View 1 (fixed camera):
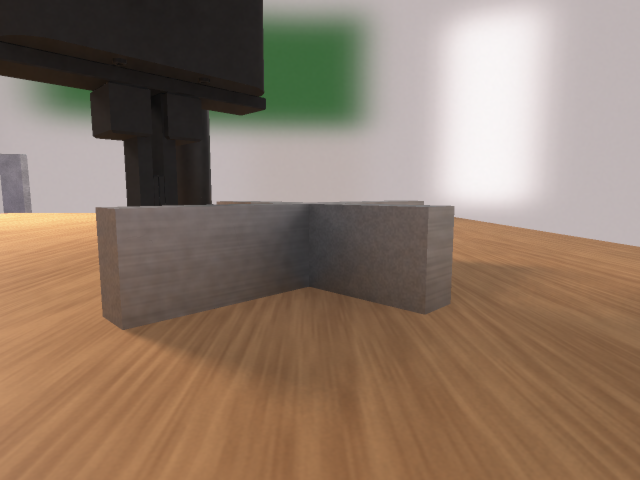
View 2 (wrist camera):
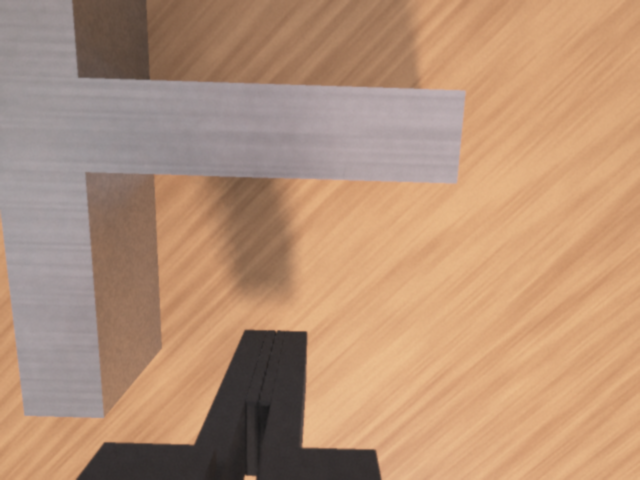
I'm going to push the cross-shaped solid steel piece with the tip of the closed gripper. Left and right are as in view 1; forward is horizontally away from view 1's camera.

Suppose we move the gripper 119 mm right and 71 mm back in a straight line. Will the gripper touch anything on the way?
Yes.
